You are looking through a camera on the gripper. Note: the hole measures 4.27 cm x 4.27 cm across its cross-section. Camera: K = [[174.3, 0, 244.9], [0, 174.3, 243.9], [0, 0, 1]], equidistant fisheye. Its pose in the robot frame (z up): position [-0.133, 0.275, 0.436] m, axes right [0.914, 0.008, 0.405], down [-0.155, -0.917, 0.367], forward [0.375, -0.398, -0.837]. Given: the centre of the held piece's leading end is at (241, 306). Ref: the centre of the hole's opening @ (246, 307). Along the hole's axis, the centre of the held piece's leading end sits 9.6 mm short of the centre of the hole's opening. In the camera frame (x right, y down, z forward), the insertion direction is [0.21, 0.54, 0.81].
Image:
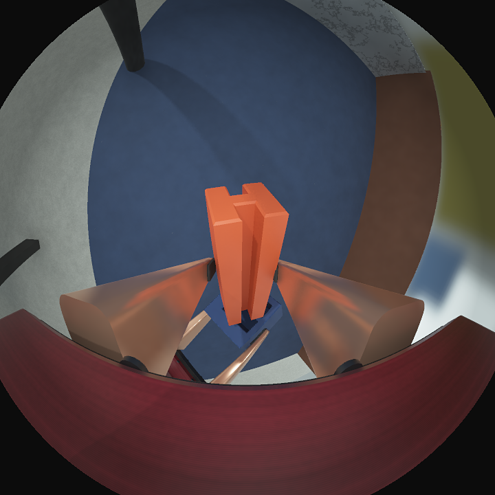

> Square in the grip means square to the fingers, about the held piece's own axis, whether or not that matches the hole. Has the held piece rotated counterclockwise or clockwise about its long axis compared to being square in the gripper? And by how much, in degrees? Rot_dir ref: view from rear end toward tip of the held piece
17 deg counterclockwise

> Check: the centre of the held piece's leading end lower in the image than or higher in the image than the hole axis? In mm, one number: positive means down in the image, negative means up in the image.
1

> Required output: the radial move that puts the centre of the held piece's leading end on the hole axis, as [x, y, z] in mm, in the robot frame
[3.7, 1.3, 1.1]

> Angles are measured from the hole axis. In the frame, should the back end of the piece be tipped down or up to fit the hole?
down

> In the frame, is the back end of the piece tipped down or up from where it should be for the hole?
up

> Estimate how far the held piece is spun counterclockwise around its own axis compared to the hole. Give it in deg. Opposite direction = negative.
-27

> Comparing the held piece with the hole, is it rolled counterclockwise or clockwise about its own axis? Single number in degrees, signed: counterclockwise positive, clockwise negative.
-27

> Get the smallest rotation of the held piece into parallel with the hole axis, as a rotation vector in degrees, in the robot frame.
[6, -5, 16]

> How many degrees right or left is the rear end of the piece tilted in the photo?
13° right.

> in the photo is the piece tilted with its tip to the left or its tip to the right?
left

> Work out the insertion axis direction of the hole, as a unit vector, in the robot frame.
[0.41, -0.82, -0.40]
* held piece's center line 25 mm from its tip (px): (241, 296)
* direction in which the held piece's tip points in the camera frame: [-0.02, 0.71, 0.70]
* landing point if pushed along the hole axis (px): (243, 308)
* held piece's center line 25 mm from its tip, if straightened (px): (235, 301)
